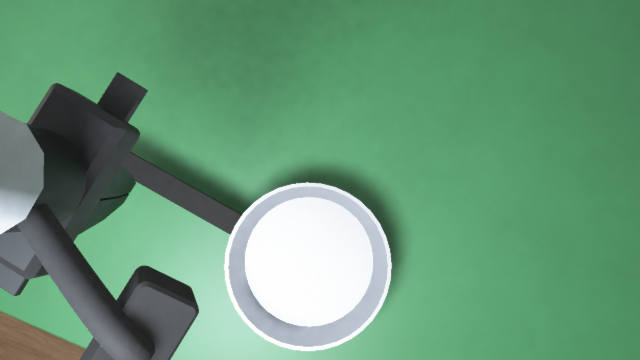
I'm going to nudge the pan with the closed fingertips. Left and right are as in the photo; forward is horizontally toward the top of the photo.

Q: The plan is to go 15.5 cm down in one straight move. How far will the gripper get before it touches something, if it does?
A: All the way
